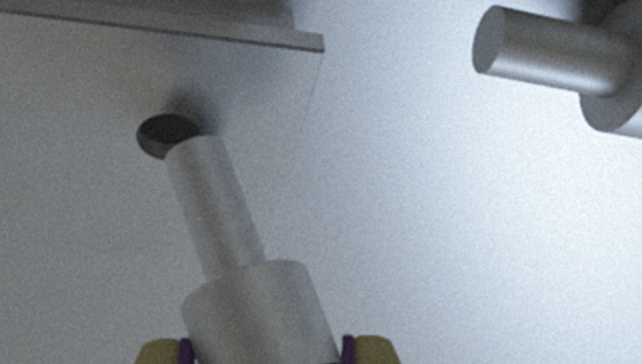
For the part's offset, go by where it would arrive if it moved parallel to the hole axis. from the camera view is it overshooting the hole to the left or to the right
to the right
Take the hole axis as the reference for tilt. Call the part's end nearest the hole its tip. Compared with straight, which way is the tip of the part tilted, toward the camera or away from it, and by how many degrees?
Toward the camera, 13°
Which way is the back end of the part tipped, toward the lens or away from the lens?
Away from the lens
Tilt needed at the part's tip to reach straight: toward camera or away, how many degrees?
Away, 13°
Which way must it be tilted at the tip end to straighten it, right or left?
right
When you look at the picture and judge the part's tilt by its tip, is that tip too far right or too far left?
The tip is too far left.
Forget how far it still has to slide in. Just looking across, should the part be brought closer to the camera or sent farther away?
farther away
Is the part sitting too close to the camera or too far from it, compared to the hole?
Too close
